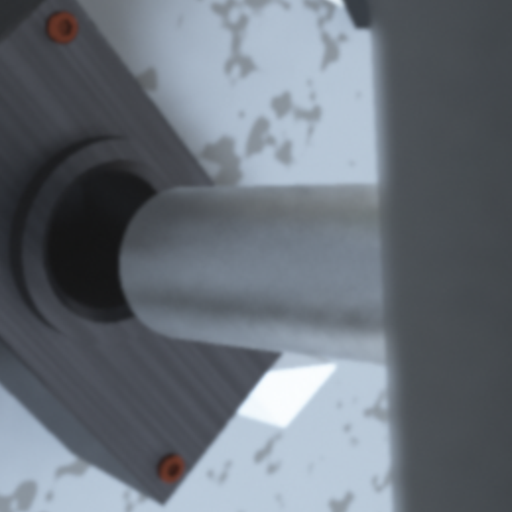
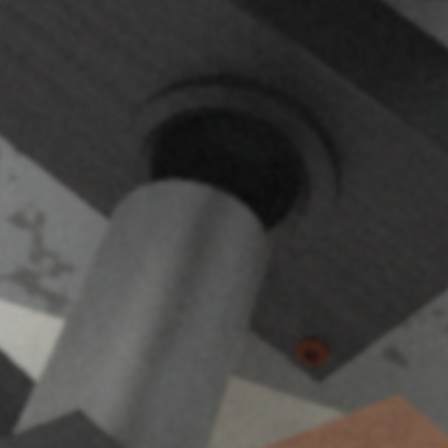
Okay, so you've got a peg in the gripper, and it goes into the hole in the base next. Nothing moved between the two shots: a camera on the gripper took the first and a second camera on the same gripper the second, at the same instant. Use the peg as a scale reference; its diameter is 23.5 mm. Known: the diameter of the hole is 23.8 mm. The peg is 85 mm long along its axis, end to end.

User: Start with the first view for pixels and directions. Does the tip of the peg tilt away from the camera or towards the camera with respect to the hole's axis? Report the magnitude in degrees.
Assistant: away, 3 degrees

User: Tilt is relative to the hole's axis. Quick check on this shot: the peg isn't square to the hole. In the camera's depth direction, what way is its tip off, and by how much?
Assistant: Away from the camera, 3°

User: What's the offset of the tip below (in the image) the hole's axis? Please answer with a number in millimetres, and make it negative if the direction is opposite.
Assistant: -0.1
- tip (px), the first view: (185, 262)
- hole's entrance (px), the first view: (117, 241)
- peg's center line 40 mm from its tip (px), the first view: (358, 271)
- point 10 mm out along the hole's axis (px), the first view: (150, 252)
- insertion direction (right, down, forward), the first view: [-0.67, -0.13, 0.73]
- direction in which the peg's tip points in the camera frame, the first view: [-0.67, 0.02, 0.75]
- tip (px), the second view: (186, 242)
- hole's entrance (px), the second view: (219, 182)
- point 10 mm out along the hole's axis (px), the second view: (203, 211)
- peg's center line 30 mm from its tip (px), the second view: (135, 374)
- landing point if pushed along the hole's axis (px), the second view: (219, 182)
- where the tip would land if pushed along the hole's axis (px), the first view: (117, 241)
